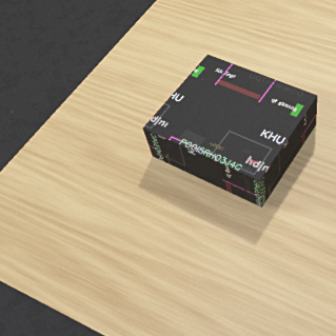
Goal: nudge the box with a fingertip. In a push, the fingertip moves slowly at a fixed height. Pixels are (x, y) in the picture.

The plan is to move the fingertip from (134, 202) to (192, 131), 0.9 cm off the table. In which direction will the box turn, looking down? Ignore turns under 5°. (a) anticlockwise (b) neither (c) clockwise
c
